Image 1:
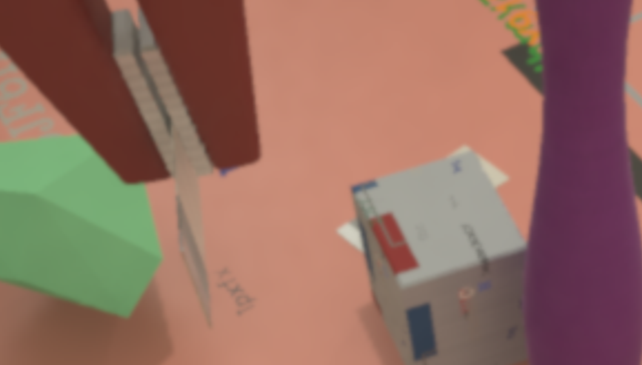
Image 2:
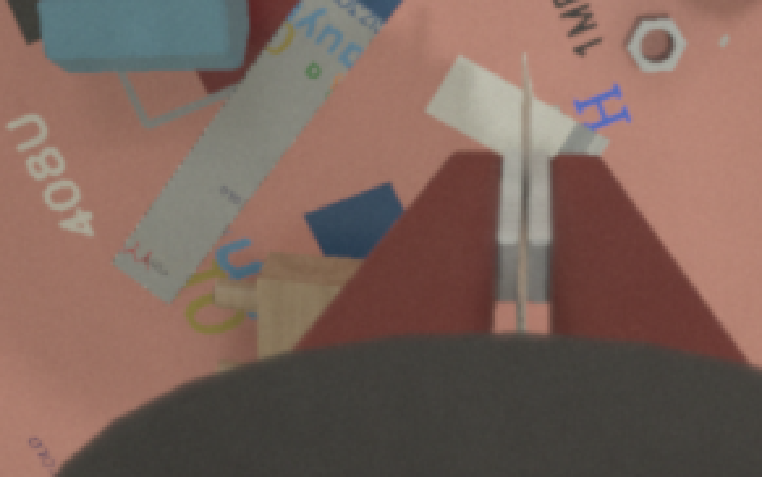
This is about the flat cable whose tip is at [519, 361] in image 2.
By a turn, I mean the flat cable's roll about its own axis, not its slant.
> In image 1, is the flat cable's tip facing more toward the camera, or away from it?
Toward
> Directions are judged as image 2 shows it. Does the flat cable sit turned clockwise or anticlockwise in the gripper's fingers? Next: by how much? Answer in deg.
Anticlockwise, 4°
